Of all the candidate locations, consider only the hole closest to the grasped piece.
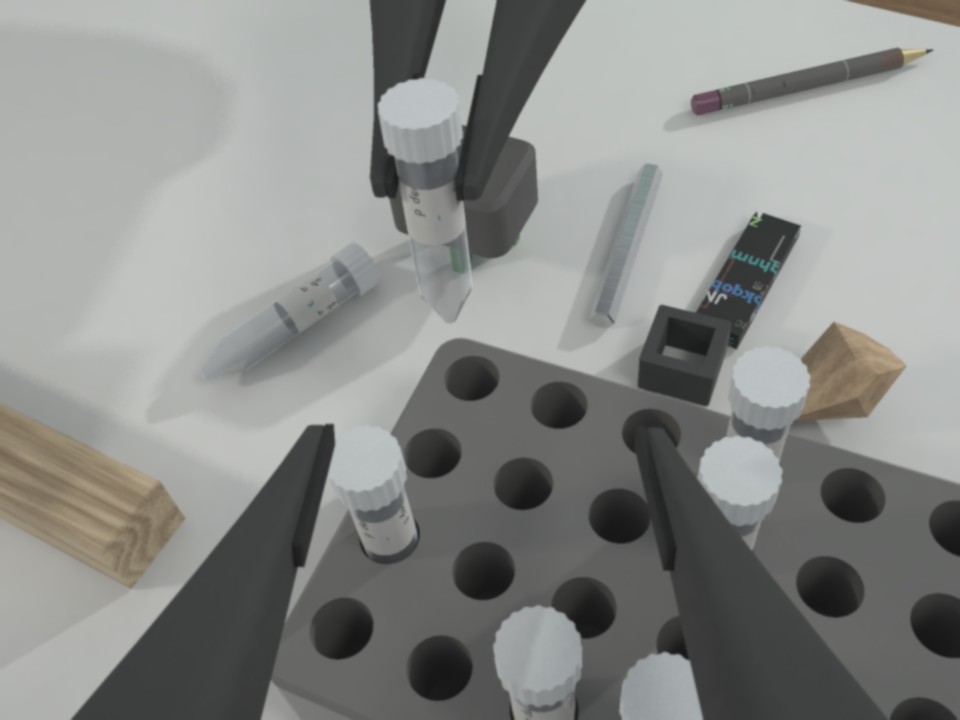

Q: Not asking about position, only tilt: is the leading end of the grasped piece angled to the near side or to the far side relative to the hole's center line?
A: Near side
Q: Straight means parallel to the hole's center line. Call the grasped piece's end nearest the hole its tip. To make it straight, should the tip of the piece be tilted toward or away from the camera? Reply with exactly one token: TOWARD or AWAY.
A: AWAY
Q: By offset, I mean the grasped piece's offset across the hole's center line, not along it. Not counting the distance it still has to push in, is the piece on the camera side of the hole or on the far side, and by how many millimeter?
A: On the far side, 3.8 mm.
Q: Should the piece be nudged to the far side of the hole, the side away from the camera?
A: No
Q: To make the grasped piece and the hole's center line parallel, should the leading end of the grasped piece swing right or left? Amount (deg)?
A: 1 degree right
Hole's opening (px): (471, 378)
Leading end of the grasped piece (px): (450, 318)
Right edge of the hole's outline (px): (499, 373)
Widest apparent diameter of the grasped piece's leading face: 13 px
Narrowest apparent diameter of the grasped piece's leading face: 10 px
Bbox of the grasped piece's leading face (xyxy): [443, 313, 456, 323]
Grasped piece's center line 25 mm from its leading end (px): (440, 250)
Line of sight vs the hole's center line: 36 degrees
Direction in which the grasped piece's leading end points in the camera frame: [0.07, 0.62, 0.78]
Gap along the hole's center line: 22.5 mm
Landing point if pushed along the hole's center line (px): (458, 368)
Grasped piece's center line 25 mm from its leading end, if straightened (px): (439, 254)
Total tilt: 2 degrees
